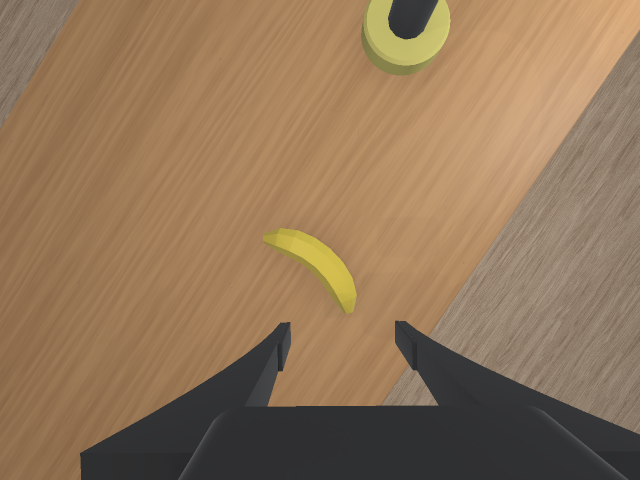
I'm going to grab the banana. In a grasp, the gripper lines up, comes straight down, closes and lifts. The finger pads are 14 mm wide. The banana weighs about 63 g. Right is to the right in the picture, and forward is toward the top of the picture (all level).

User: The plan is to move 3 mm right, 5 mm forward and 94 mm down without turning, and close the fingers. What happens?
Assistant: The fingers miss it, and close on air.

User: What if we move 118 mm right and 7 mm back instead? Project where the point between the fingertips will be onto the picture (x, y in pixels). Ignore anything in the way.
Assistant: [533, 345]

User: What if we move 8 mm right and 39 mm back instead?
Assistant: [356, 393]
